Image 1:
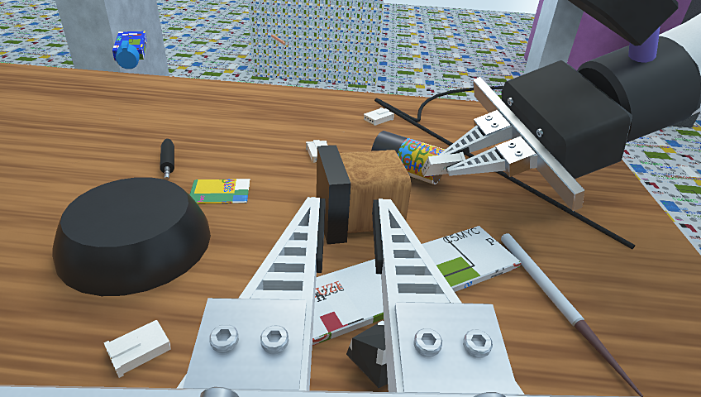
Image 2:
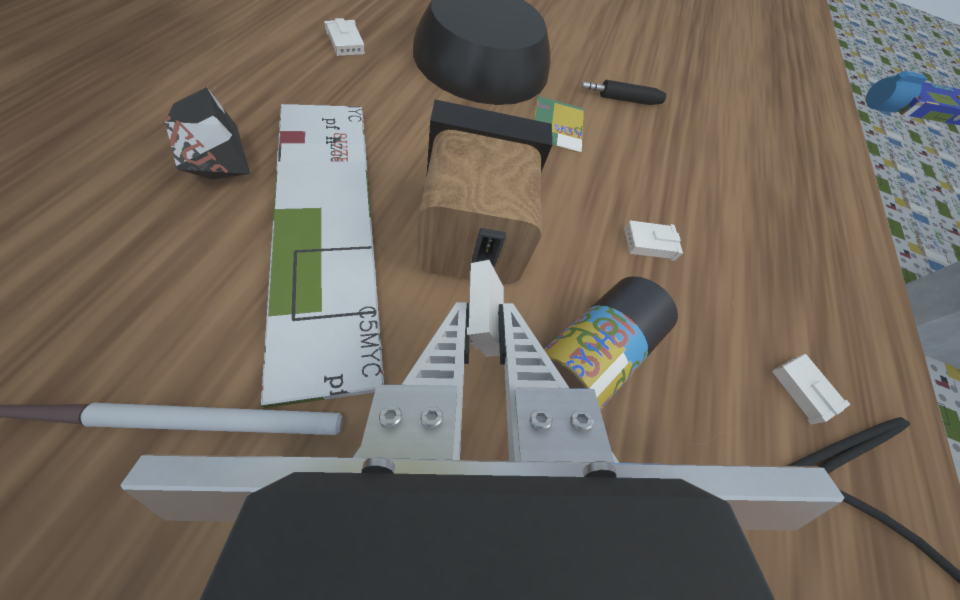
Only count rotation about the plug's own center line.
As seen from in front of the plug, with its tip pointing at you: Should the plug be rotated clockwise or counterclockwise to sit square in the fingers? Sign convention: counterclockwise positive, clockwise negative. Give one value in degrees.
20

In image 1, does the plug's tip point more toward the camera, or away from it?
Toward
